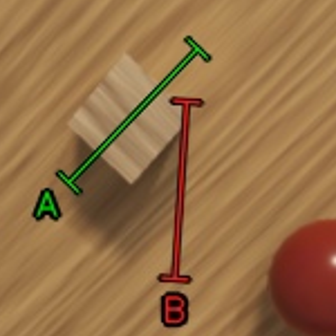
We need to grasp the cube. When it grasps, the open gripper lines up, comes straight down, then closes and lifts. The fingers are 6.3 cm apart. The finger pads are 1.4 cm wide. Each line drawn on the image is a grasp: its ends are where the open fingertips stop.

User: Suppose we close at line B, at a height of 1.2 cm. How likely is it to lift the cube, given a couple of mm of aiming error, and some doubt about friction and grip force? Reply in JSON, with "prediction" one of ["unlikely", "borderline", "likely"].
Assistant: {"prediction": "unlikely"}
